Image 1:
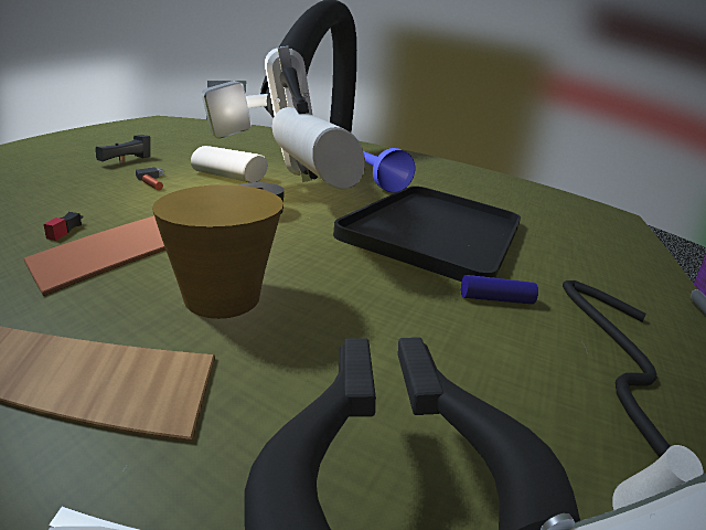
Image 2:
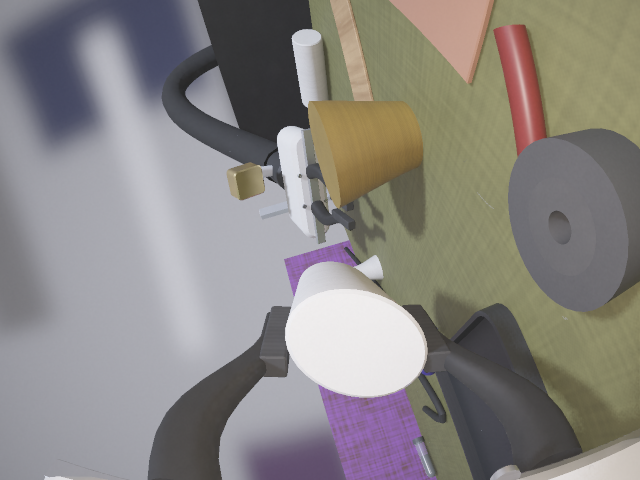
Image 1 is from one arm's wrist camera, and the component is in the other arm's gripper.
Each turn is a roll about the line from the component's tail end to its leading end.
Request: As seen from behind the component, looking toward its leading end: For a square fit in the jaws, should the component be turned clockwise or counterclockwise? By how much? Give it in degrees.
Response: Counterclockwise, 22 degrees
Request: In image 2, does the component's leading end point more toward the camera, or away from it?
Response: Away
